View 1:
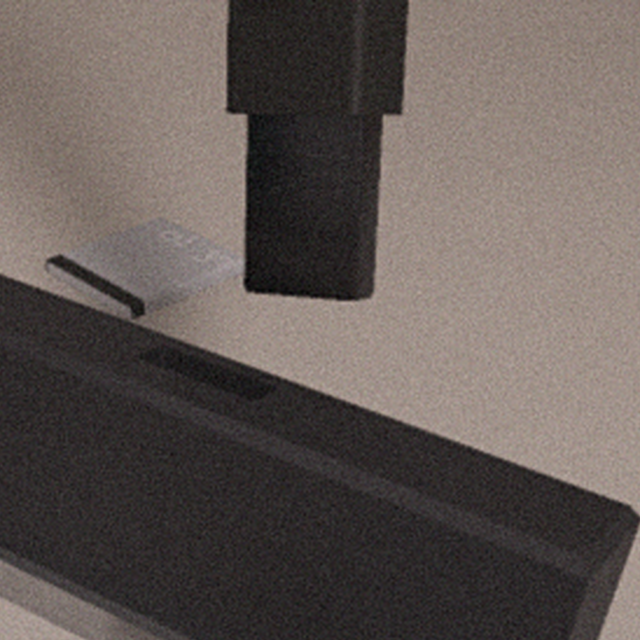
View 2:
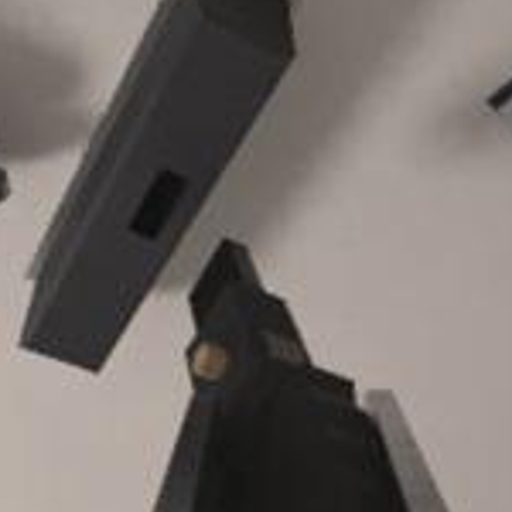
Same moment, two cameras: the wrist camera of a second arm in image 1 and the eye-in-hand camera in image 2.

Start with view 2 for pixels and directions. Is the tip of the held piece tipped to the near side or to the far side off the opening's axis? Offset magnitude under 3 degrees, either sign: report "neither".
Far side
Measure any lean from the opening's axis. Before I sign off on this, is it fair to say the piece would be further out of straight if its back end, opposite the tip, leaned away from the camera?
No
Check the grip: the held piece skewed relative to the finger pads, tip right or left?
Left
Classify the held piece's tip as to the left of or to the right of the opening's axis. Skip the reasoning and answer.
Right
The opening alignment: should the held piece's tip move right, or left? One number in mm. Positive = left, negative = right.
+12.8
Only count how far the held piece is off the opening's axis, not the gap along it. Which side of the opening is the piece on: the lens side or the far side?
the far side
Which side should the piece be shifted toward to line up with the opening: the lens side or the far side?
the lens side
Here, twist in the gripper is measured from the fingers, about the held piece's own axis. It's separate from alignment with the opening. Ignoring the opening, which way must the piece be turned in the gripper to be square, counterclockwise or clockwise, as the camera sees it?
It must be turned counterclockwise in the gripper.
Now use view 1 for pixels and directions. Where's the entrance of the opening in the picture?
(206, 372)
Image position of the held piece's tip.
(307, 295)
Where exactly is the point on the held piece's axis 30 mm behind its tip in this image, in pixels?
(316, 41)
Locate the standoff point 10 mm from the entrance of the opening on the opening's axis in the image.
(219, 293)
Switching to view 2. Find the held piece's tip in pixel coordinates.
(216, 271)
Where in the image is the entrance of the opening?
(158, 205)
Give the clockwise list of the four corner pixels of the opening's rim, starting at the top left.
(161, 166), (191, 180), (155, 241), (125, 229)
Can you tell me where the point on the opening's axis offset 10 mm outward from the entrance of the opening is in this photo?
(154, 234)
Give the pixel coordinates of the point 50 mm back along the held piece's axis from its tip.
(267, 424)
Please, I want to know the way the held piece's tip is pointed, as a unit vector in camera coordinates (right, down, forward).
[-0.25, -0.52, 0.82]
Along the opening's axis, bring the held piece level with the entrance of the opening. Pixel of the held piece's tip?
(217, 248)
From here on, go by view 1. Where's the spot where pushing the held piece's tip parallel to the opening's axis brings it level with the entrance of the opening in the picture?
(295, 355)
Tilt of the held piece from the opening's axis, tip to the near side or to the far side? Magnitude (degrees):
Near side, 10.0 degrees
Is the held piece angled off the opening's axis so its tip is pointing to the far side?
No
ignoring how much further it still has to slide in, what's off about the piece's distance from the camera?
it's too far
